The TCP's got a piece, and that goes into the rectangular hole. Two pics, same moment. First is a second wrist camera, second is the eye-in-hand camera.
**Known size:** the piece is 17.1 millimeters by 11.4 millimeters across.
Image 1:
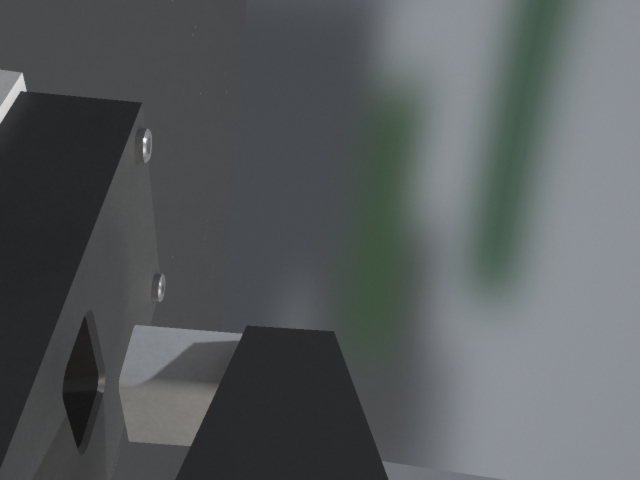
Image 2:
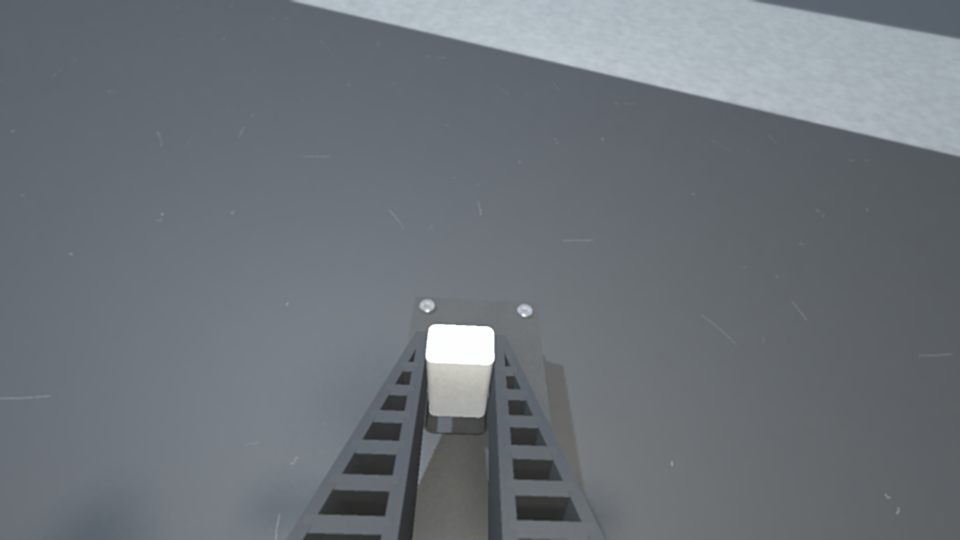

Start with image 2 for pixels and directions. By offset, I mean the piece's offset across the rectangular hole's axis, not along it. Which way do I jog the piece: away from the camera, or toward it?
toward
